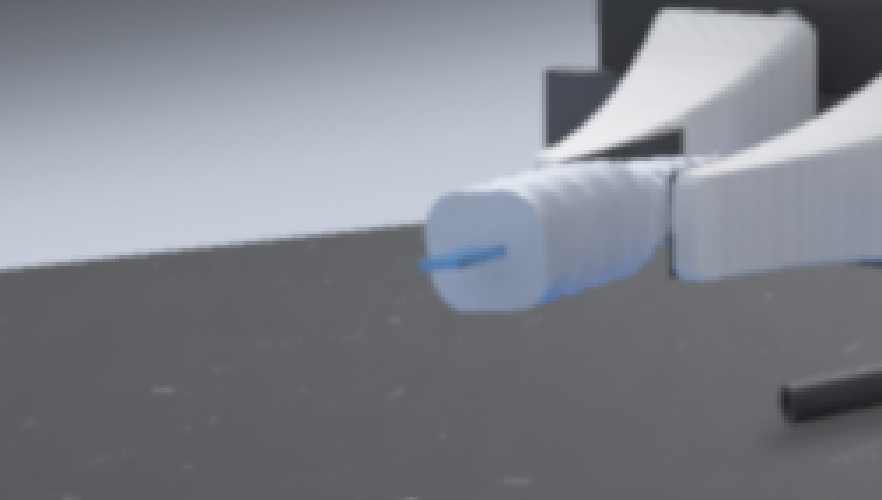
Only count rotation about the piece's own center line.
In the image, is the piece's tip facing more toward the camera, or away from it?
toward

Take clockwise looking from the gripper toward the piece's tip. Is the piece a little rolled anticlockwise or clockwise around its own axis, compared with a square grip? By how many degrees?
9.0° clockwise

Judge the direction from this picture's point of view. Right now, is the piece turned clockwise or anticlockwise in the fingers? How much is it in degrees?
9.0° anticlockwise
